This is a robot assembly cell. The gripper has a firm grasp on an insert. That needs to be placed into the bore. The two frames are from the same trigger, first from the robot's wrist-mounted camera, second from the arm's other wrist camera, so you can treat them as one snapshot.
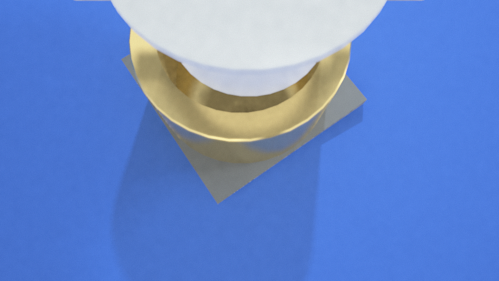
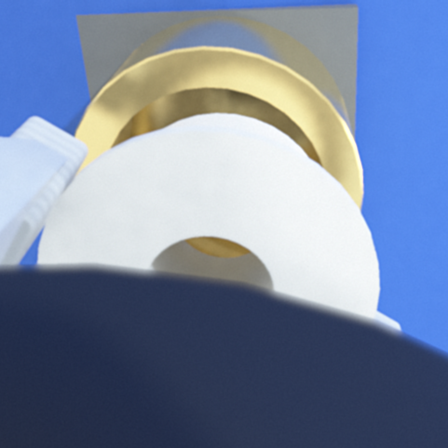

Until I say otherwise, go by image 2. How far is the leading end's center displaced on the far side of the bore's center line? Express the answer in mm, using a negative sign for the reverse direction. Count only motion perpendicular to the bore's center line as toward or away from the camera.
1
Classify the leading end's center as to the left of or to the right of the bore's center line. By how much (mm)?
Right, 2 mm
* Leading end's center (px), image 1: [248, 22]
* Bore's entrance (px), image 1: [240, 32]
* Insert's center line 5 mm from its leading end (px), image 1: [248, 10]
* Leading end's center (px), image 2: [224, 212]
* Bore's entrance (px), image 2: [215, 197]
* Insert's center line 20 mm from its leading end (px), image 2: [214, 266]
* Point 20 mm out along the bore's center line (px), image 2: [205, 248]
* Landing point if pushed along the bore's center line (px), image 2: [225, 202]
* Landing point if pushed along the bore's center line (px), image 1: [248, 32]
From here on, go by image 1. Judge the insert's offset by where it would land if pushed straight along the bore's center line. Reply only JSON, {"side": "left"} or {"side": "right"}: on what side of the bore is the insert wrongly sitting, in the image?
{"side": "right"}
